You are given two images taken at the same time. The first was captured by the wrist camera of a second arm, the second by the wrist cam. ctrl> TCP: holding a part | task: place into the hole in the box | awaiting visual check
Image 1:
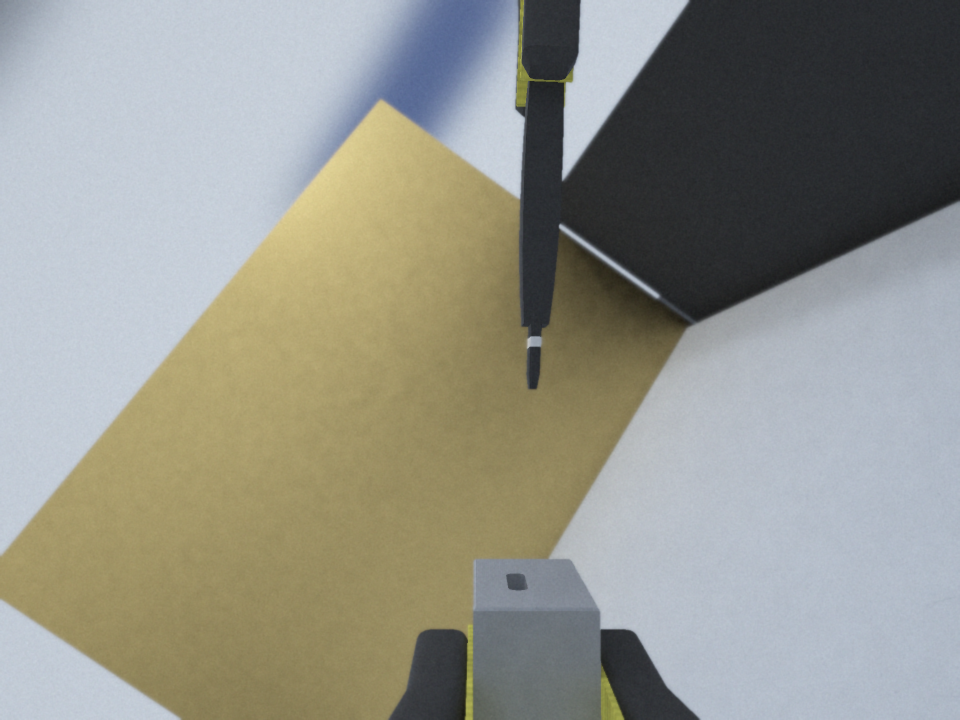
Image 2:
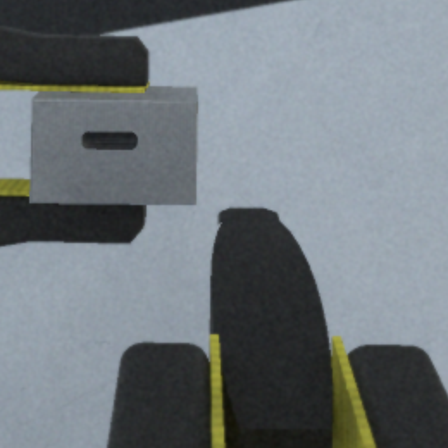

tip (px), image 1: (532, 389)
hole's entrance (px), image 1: (516, 581)
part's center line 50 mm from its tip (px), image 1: (543, 108)
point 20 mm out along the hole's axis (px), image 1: (516, 441)
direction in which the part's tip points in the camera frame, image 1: [-0.04, 1.00, -0.05]
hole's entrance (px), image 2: (109, 140)
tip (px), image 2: (247, 212)
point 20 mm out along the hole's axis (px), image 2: (99, 167)
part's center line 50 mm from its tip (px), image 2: (272, 375)
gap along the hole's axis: 2.76 cm
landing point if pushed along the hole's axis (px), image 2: (239, 168)
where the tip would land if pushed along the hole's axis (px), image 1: (532, 549)
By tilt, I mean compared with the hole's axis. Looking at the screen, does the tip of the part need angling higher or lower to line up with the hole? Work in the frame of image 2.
Lower
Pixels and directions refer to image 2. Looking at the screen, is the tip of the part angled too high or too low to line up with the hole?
Too high
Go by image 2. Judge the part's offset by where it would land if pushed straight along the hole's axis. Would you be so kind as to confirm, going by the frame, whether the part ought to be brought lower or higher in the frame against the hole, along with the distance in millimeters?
Higher, 4.4 mm
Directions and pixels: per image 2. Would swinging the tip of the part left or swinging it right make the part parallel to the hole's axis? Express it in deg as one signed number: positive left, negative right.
0.2
